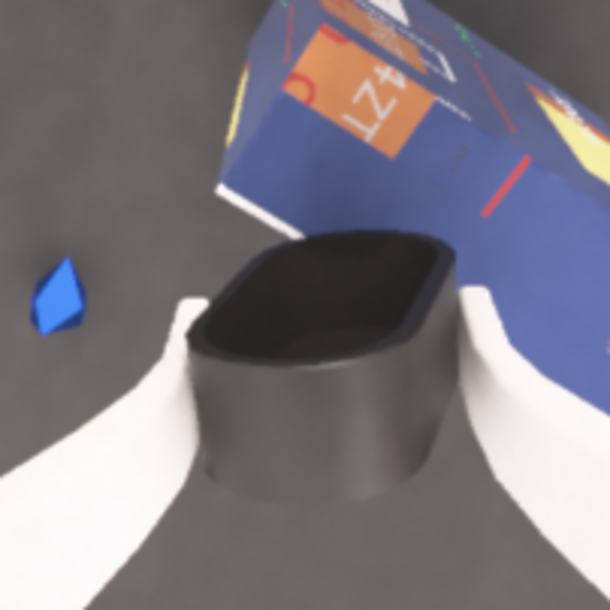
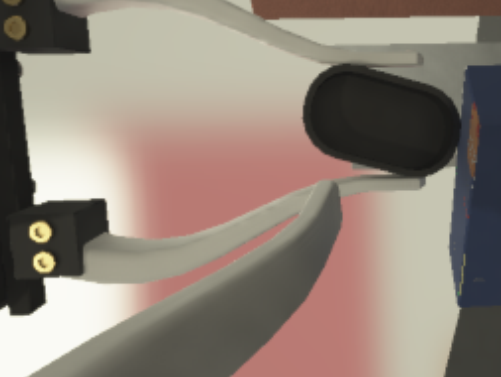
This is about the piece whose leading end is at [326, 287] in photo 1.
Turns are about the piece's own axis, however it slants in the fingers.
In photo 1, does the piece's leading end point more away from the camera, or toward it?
toward
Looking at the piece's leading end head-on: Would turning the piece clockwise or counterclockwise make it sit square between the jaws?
counterclockwise
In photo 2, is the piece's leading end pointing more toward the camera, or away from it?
toward
